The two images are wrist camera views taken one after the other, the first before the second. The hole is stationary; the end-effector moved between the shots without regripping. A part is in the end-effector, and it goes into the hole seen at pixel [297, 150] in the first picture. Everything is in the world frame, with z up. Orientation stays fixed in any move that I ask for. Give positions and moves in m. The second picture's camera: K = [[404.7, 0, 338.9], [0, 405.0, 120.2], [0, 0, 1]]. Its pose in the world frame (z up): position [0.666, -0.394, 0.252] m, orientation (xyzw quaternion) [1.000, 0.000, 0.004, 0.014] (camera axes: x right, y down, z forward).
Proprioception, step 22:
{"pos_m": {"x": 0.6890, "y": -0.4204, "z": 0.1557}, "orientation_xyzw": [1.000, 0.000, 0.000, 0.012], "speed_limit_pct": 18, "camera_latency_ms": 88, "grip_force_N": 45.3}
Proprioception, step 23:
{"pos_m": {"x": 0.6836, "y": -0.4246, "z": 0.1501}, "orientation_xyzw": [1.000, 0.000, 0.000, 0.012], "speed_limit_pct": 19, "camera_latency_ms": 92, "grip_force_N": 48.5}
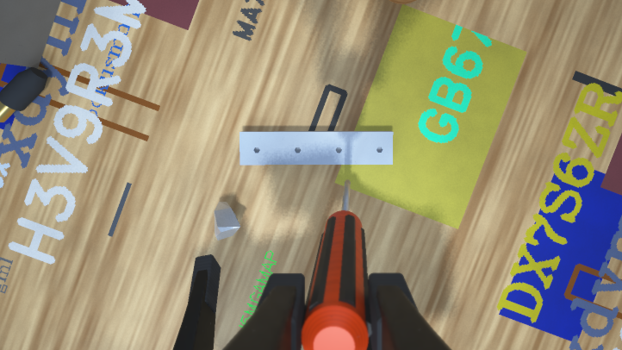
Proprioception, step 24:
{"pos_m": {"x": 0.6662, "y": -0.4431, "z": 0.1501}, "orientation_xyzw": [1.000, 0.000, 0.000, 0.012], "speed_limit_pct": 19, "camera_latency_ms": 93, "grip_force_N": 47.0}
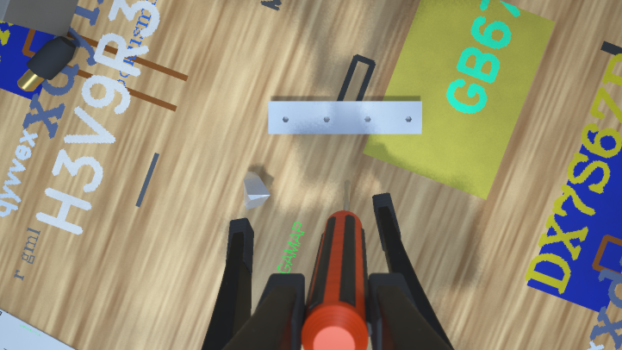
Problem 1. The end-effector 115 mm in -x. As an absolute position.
{"x": 0.5512, "y": -0.4431, "z": 0.1501}

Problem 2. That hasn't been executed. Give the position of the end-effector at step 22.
{"x": 0.6890, "y": -0.4204, "z": 0.1557}
